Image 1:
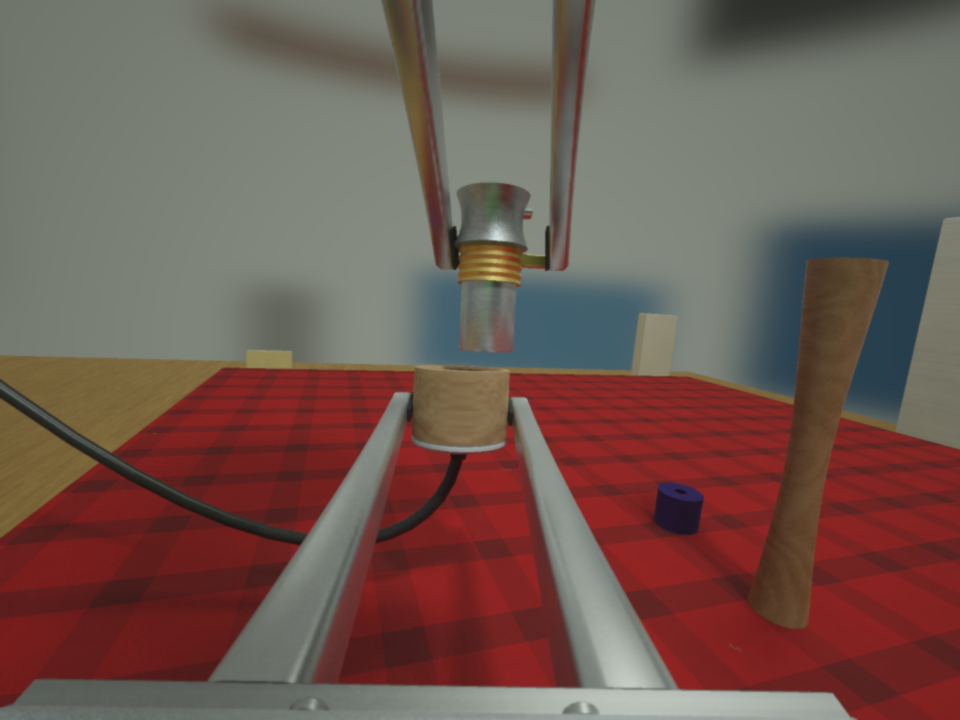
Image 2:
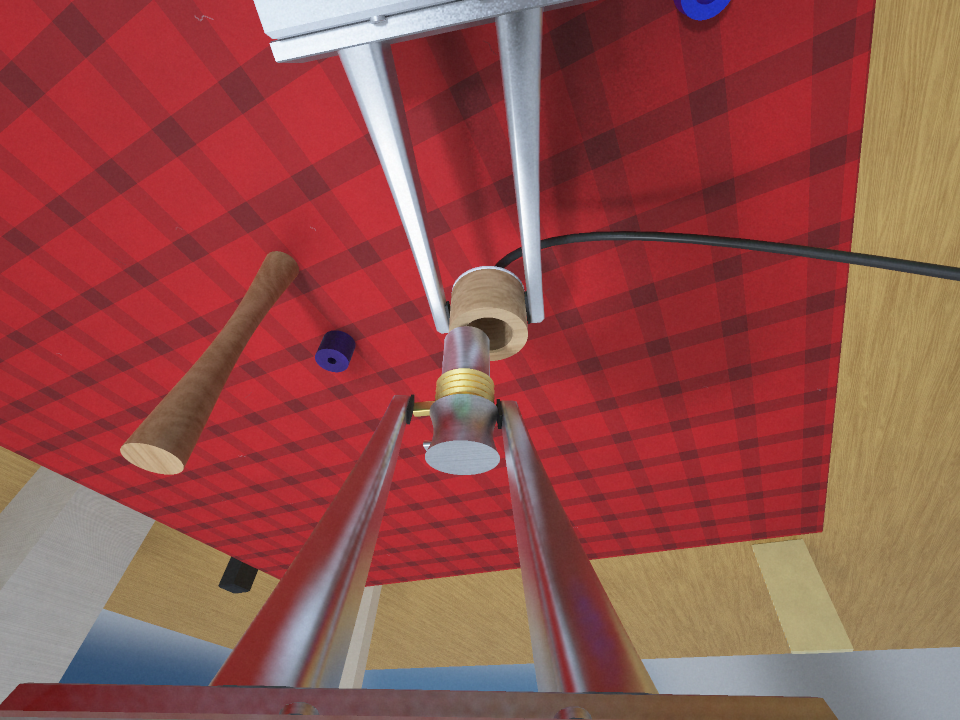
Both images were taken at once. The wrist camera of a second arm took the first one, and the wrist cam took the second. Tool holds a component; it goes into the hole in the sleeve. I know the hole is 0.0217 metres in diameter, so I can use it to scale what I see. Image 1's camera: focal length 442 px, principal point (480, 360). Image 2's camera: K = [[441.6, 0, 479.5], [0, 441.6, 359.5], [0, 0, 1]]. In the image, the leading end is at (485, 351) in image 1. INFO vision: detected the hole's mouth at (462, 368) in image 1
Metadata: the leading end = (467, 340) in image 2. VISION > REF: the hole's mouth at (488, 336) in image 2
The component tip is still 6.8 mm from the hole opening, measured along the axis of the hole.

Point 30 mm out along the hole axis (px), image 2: (488, 391)
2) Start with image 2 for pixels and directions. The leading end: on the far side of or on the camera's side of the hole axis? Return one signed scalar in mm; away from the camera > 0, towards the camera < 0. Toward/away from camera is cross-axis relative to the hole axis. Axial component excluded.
-4
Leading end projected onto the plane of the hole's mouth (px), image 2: (467, 329)
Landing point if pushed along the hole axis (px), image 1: (485, 370)
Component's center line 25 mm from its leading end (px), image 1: (489, 280)
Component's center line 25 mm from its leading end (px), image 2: (465, 389)
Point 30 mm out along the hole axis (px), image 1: (466, 286)
